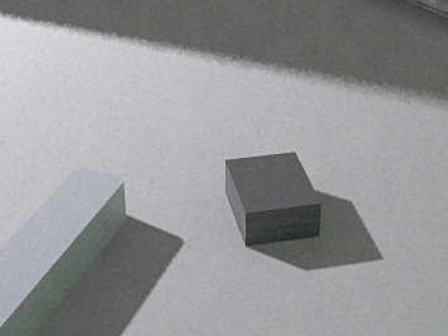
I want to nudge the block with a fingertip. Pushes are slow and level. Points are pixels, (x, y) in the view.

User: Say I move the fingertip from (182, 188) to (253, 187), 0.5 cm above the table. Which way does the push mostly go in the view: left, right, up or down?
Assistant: right

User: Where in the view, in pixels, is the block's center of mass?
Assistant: (271, 197)

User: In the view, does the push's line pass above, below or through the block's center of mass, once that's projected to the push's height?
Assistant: Above it

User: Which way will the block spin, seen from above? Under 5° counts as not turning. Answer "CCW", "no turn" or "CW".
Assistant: CW
